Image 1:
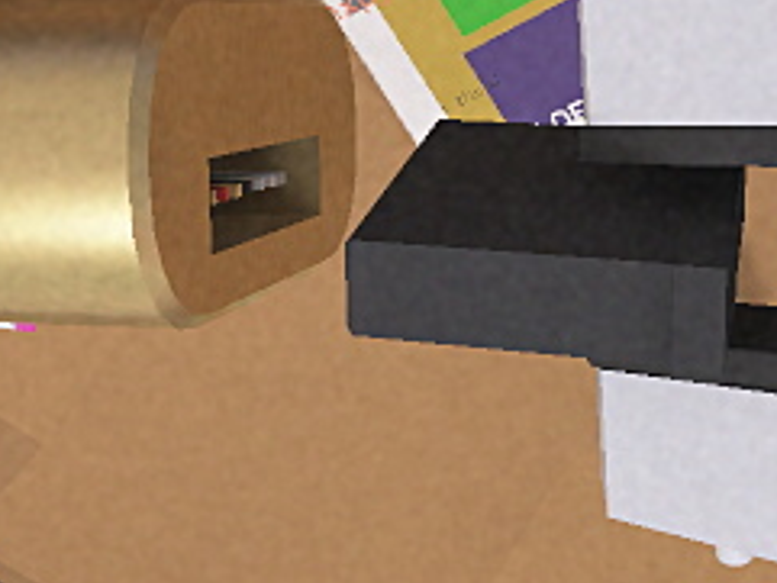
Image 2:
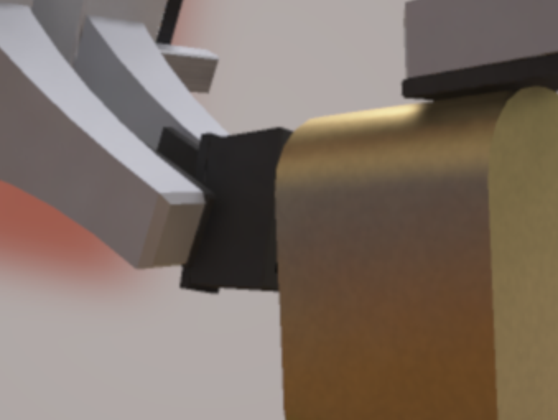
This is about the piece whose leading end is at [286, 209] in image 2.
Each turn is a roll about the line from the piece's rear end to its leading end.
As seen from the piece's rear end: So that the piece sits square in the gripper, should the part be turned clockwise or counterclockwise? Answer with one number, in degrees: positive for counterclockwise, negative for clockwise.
-13.1
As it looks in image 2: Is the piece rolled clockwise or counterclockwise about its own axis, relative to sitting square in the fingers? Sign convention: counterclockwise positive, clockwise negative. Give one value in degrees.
-13.1
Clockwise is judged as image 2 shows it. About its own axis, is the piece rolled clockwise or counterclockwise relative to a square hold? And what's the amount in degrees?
13.1° clockwise
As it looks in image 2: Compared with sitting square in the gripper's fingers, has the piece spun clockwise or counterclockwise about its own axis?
Clockwise
